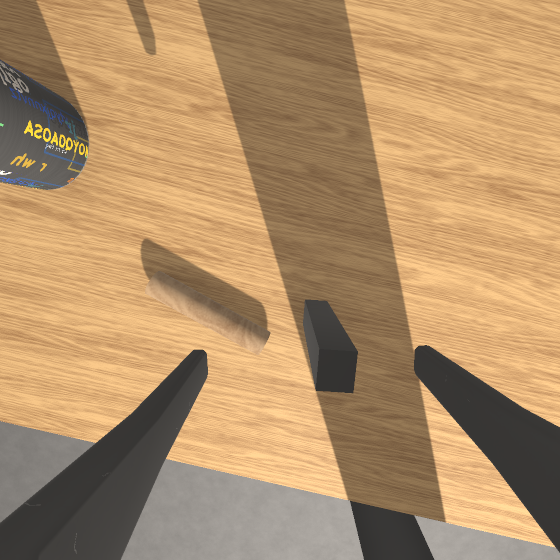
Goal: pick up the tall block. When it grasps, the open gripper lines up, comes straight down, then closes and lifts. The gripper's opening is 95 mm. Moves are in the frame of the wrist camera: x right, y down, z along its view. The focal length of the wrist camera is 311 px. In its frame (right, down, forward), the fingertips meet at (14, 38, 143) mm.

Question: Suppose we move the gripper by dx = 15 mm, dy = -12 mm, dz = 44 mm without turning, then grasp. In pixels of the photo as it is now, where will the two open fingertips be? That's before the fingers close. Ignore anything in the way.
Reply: (250, 323) and (408, 320)

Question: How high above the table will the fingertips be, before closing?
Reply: 75 mm

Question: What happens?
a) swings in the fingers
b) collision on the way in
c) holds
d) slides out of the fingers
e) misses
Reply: c
